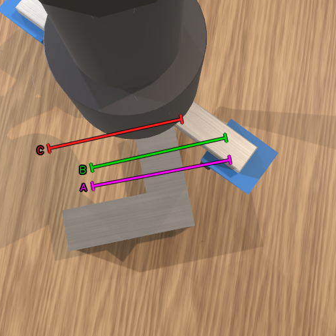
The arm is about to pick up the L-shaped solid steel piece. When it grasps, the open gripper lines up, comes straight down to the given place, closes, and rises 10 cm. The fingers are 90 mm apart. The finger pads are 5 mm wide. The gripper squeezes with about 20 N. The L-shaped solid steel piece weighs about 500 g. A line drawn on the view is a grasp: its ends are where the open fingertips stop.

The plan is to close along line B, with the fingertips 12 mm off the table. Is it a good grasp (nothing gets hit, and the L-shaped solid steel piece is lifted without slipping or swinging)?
Yes
